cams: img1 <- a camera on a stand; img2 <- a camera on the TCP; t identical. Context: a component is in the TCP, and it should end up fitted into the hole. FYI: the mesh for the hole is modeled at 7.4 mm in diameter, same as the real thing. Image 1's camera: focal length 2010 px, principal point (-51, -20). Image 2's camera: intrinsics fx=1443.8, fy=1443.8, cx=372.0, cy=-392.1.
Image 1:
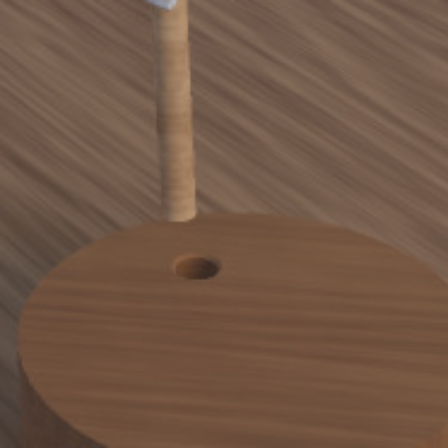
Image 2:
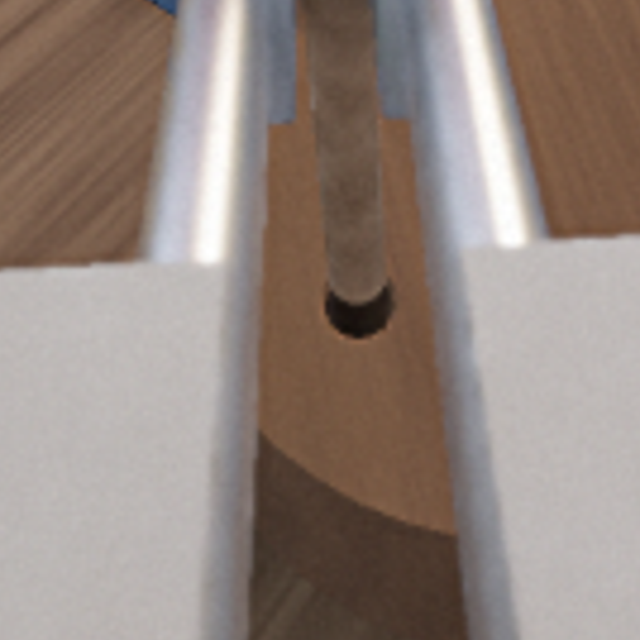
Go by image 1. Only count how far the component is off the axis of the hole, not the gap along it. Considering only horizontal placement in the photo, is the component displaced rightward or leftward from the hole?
It's displaced leftward.

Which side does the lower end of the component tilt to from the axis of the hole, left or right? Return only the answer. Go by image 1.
right

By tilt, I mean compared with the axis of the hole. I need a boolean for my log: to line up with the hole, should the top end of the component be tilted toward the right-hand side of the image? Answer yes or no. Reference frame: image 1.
yes

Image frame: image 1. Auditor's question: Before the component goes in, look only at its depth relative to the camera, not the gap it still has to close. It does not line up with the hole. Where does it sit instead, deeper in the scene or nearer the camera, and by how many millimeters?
Deeper in the scene, 1.0 mm

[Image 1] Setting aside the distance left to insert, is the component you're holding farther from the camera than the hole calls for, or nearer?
Farther
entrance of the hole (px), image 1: (196, 266)
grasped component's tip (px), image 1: (178, 213)
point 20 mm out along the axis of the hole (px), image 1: (196, 167)
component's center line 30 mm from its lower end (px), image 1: (171, 56)
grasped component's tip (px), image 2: (357, 274)
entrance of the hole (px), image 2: (358, 302)
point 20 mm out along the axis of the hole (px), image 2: (355, 186)
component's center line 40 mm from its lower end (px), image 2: (338, 21)
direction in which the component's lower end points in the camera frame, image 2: [0.04, 0.81, 0.58]
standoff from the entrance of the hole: 10.1 mm
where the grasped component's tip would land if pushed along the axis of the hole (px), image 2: (358, 331)
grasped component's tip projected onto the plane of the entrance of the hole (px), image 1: (178, 262)
